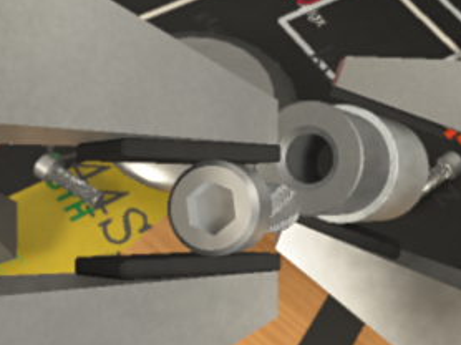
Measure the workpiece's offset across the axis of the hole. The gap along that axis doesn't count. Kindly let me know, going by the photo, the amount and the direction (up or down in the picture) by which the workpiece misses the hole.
Down, 8.7 mm
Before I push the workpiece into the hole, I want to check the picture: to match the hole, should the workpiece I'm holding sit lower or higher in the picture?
higher
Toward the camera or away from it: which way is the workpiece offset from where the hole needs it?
Away
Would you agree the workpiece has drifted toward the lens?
No
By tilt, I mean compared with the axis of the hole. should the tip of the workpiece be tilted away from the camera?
no
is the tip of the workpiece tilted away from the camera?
yes
